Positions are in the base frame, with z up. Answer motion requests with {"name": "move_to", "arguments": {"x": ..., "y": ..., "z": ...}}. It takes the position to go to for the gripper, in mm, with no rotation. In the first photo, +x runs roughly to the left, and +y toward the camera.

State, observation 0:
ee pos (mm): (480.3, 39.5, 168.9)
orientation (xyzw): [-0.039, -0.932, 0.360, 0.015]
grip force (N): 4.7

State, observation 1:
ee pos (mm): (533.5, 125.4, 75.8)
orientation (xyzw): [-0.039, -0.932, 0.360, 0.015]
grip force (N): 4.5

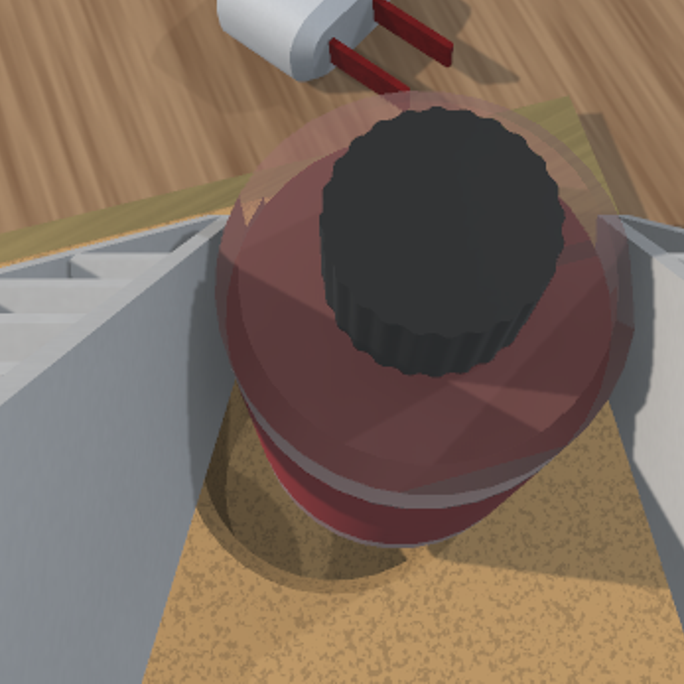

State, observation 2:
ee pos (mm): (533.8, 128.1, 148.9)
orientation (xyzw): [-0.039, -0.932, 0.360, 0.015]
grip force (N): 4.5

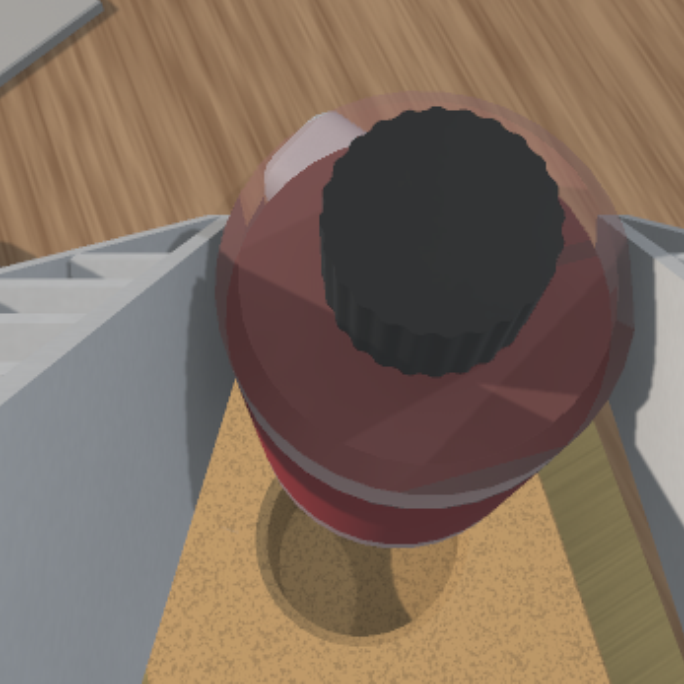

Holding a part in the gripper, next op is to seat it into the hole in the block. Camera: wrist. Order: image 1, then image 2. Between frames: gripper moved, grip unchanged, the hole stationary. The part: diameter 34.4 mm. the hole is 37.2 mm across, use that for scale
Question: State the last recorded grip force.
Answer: 4.5 N

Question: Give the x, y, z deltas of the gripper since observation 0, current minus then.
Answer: (53.5, 88.6, -20.0)

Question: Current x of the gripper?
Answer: 533.8

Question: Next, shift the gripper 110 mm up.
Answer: {"name": "move_to", "arguments": {"x": 533.8, "y": 128.1, "z": 258.9}}
